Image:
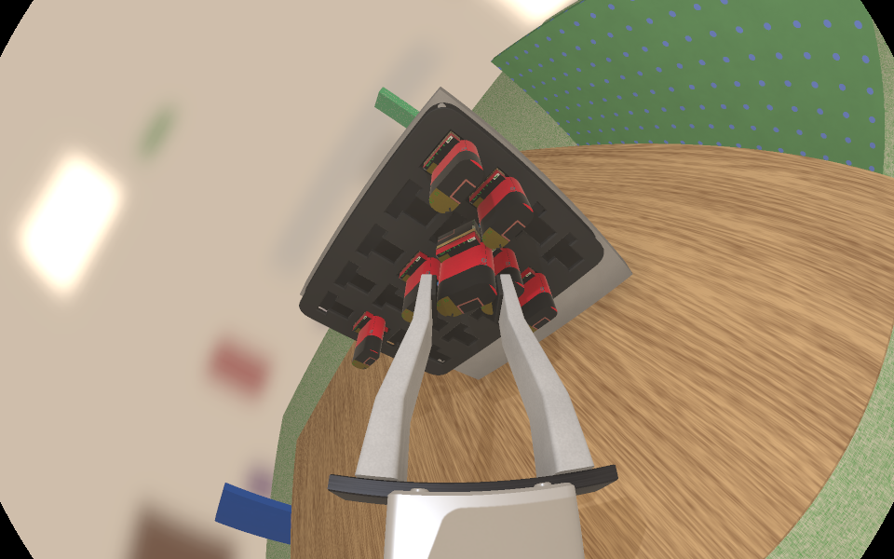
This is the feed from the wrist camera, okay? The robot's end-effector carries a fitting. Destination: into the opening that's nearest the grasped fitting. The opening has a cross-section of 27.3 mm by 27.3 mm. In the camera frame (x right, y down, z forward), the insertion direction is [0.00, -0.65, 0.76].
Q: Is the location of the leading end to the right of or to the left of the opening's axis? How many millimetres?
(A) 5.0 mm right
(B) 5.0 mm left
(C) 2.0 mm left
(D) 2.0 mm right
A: A
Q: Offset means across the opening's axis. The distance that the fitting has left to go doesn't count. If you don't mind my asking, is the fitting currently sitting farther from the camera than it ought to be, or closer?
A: closer
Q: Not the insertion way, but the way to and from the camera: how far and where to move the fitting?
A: 3.4 mm farther from the camera
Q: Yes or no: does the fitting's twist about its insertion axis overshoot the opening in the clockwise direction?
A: Yes
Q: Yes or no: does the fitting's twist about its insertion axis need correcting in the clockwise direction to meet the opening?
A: No
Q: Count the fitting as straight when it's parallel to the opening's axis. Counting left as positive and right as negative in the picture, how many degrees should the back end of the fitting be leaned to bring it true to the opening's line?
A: -3°
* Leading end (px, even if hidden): x=466, y=242
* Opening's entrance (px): x=458, y=238
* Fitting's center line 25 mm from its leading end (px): x=466, y=267
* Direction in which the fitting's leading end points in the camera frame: [0.05, -0.64, 0.76]
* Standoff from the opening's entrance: 10.8 mm
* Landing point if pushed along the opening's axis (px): x=465, y=233
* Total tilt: 3°
